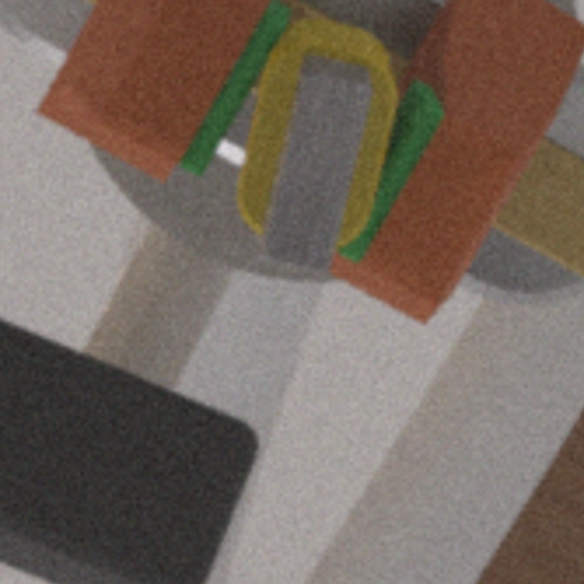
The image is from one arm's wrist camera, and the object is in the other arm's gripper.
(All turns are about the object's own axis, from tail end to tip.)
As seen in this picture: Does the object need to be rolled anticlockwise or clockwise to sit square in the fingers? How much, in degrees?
16.1° clockwise
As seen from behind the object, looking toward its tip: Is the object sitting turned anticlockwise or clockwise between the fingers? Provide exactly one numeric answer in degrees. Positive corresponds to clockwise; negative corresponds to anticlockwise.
16.1
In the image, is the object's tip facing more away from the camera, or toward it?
Toward
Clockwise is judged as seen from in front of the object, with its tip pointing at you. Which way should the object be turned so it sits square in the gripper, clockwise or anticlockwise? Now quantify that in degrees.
16.1° clockwise
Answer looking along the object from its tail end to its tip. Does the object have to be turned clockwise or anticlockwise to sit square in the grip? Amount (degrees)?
16.1° anticlockwise
